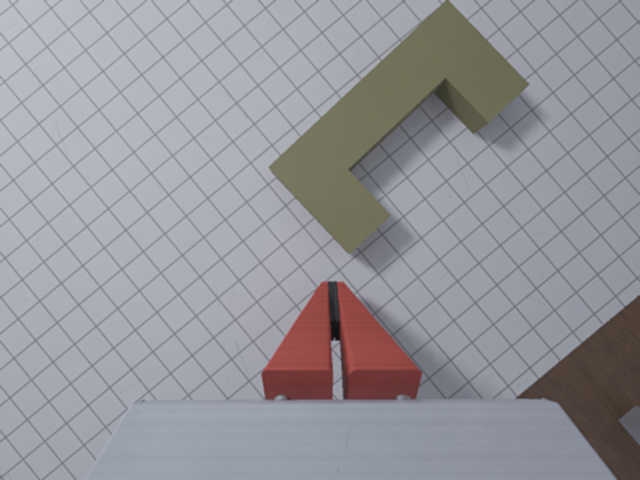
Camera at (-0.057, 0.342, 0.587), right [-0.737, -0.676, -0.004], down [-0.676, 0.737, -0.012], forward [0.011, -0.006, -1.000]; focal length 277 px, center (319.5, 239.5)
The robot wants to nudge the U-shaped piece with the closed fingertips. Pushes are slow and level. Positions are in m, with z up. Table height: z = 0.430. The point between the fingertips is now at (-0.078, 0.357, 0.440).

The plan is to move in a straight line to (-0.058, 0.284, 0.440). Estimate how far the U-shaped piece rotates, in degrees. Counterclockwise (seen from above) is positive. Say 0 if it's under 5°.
10
